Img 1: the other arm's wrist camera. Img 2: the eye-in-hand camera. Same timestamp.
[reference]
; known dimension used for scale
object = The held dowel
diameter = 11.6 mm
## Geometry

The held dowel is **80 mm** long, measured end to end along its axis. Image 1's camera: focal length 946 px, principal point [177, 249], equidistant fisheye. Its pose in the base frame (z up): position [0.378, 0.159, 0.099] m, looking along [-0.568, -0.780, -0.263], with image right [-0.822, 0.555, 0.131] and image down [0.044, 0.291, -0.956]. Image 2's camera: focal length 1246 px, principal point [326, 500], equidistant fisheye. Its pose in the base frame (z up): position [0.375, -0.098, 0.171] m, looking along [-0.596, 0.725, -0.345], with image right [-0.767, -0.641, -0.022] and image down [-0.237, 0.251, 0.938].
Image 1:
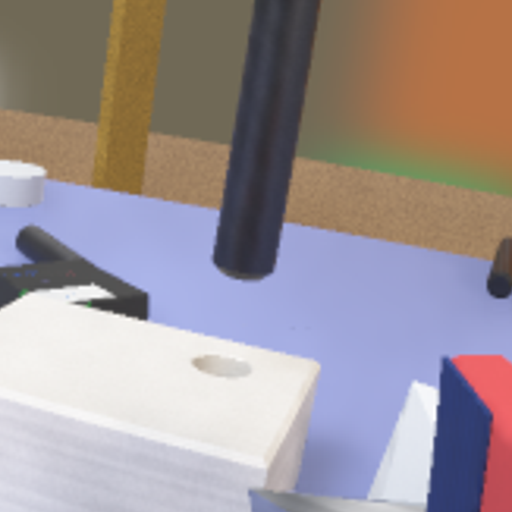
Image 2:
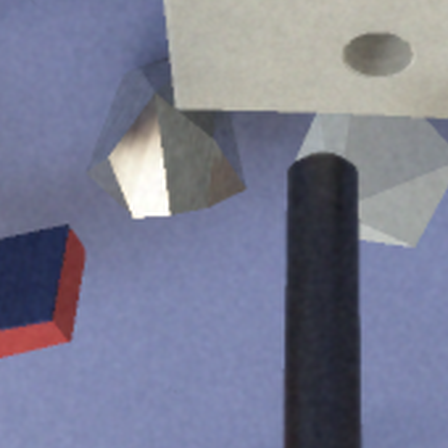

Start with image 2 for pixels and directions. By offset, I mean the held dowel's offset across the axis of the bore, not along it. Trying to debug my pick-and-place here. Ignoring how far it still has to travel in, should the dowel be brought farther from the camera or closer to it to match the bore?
Closer

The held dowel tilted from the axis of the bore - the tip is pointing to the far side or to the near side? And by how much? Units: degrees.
1° to the near side
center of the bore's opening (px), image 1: [222, 364]
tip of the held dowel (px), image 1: [241, 274]
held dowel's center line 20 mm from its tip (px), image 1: [260, 166]
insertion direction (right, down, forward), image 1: [-0.13, 0.96, 0.26]
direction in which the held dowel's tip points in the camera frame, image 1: [-0.15, 0.96, 0.25]
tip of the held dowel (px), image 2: [322, 166]
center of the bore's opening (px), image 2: [378, 56]
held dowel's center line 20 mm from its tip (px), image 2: [322, 271]
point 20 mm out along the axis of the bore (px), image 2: [378, 148]
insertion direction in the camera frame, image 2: [0.02, -0.94, 0.34]
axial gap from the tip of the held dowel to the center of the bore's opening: 21.8 mm
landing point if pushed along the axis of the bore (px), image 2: [325, 64]
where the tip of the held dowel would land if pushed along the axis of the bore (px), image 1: [224, 383]

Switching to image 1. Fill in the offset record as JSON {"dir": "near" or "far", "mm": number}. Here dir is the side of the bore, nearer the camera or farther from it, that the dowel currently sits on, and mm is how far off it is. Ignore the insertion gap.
{"dir": "near", "mm": 9.3}

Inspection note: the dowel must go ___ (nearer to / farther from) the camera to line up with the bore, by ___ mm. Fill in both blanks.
Farther from, 9.3 mm

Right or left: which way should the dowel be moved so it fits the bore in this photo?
left

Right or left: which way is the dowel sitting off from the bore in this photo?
right
